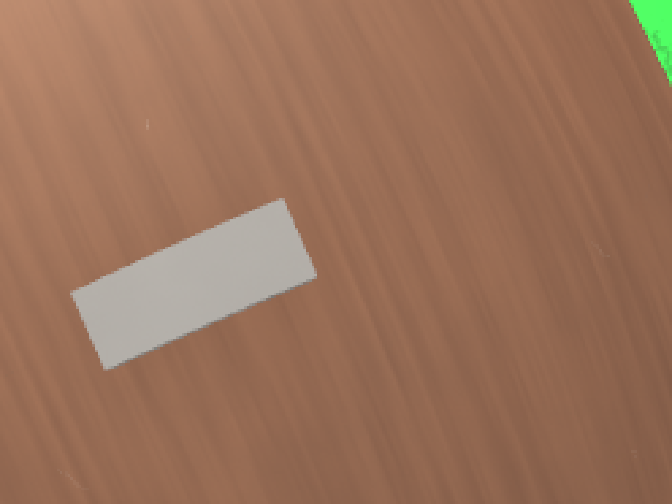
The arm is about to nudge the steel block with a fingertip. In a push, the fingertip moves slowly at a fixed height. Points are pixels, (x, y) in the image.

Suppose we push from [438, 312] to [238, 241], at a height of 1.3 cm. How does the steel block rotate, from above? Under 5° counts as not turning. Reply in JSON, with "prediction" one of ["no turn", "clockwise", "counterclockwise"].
{"prediction": "counterclockwise"}

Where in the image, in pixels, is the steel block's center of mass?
[194, 285]
